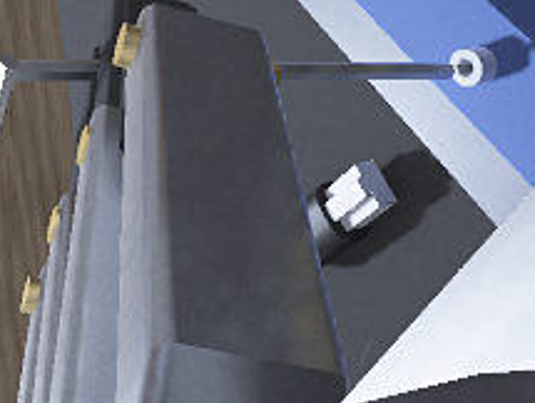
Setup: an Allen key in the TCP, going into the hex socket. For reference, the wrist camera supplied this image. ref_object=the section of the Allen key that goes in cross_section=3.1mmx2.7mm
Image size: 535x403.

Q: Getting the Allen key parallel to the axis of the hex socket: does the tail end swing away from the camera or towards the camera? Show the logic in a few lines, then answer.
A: Leading end at (449, 70)
50 mm back along its center line: (216, 70)
If it were straight, that would be at (233, 109)
The difference has a component of 12.2 px away from the camera
At about 3.94 px/mm, that's 12.2 / 3.94 = 3.1 mm
Its tail end leans asin(3.1 / 50) = 4° that way, so its leading end points towards the camera
So: towards

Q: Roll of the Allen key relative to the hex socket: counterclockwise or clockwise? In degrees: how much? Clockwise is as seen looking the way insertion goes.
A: Hard to tell from this view: probably between 28° clockwise and 13° counterclockwise. A closer look or another angle would help.

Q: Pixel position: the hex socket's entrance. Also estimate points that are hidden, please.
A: (465, 67)

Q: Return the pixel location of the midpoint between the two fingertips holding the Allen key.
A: (138, 45)

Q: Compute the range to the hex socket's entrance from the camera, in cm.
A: 15.4 cm

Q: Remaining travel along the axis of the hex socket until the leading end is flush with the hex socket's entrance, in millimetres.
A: 3.7 mm

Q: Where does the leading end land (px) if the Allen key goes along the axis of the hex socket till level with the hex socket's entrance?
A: (462, 68)

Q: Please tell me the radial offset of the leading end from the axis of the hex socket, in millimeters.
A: 0.6 mm
